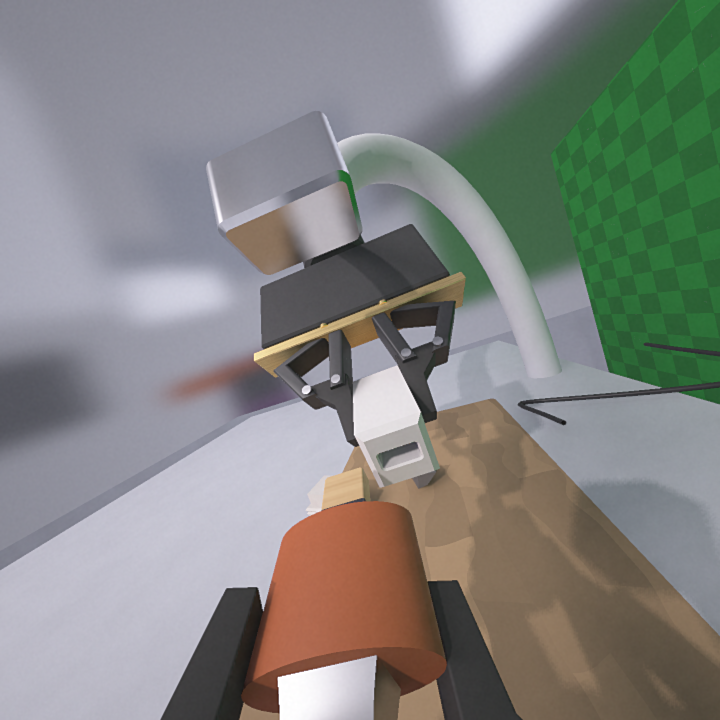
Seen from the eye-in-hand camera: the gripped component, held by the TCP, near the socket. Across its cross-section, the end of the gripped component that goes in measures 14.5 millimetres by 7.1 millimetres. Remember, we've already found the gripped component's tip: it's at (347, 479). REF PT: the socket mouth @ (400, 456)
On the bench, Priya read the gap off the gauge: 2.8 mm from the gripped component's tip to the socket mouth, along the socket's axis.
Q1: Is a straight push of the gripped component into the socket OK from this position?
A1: No. Move the gripped component 19.9 mm to the right and 4.6 mm toward the viewer. Then guide it straight in.

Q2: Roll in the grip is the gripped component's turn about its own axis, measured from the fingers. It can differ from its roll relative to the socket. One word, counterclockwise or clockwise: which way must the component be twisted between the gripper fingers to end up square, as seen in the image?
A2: clockwise

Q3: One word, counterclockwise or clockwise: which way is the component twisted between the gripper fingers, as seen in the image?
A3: counterclockwise

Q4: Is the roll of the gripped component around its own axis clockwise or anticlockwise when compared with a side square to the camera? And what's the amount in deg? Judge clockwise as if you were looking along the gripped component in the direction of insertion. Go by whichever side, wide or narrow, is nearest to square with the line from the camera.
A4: 23 degrees anticlockwise
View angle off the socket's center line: 44 degrees
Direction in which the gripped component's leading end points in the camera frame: [-0.03, -0.35, 0.93]
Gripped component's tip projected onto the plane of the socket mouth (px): (347, 473)
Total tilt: 1 degree
